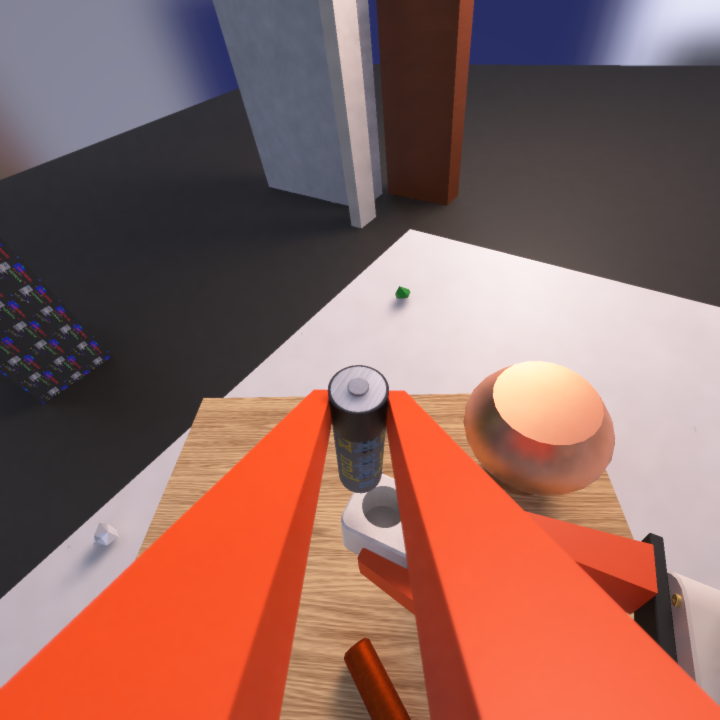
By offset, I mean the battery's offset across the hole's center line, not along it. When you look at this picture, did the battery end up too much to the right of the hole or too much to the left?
left

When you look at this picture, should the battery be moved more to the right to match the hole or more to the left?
right

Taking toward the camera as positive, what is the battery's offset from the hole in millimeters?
-6 mm

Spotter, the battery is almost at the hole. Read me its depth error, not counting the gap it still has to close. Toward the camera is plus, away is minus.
-6 mm

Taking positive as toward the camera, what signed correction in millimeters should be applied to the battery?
+6 mm

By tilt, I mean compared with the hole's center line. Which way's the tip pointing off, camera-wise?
Away from the camera.
